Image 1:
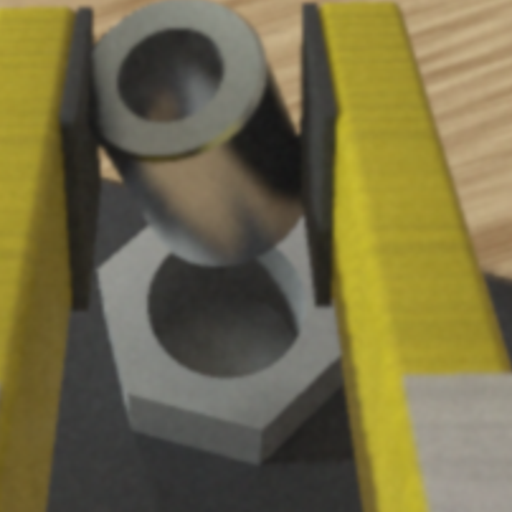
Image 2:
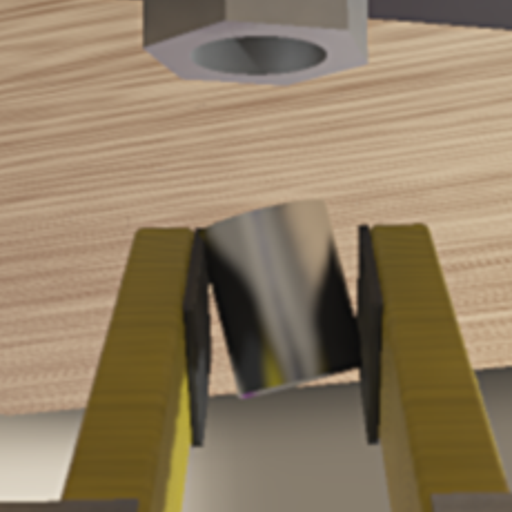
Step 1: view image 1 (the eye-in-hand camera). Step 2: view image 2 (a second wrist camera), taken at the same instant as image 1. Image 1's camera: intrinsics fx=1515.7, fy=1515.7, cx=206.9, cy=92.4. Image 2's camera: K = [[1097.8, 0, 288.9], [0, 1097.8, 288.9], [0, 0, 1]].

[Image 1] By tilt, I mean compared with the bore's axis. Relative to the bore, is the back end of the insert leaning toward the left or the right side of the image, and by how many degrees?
Toward the left side, 13 degrees

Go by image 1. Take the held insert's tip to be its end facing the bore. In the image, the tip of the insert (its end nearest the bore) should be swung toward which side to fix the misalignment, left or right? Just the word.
left

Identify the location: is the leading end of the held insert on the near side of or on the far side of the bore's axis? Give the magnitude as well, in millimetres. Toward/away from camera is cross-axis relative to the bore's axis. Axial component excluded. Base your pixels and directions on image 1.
4.3 mm to the far side

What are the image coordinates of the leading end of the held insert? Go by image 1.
(226, 187)

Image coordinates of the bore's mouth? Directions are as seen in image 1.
(226, 303)

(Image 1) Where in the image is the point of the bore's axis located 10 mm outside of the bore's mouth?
(226, 270)

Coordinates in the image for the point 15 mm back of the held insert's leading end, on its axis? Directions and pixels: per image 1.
(195, 124)

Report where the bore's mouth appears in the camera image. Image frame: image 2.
(258, 56)

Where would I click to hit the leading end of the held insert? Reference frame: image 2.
(261, 218)

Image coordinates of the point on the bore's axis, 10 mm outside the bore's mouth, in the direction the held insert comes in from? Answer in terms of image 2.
(259, 122)

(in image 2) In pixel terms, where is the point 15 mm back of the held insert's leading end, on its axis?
(286, 314)

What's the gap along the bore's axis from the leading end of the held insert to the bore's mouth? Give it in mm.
23.6 mm

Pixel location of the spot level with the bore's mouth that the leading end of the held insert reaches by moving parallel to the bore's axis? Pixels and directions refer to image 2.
(259, 64)

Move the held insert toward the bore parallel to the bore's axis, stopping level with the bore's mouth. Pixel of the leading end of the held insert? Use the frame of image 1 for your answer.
(225, 272)

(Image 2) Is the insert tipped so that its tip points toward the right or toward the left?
Its tip points toward the left.
